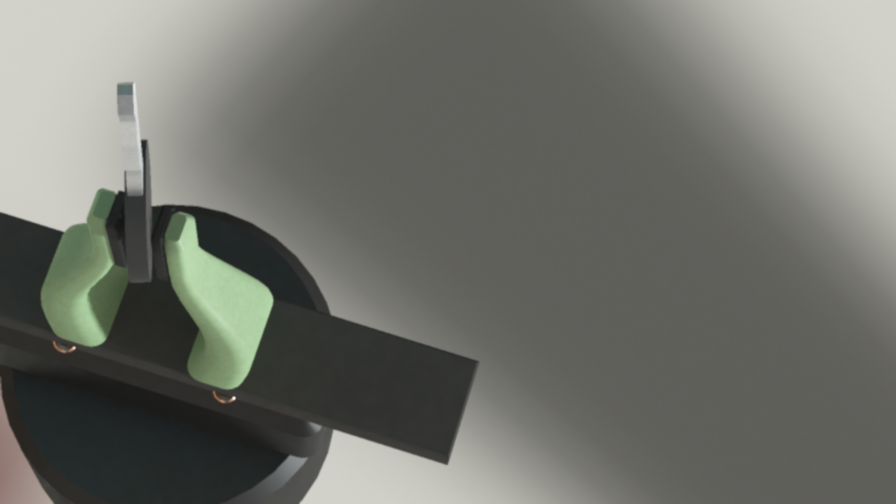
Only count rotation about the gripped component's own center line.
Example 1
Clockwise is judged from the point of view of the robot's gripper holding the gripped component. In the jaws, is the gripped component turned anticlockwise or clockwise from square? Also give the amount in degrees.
clockwise, 20°

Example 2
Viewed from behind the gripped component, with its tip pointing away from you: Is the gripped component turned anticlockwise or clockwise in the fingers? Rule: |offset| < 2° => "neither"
clockwise

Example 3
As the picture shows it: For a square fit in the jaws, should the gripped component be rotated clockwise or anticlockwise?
clockwise

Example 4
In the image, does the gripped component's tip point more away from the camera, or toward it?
toward

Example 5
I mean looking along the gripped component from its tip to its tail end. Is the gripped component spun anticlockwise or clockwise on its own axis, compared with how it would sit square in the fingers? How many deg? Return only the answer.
anticlockwise, 20°
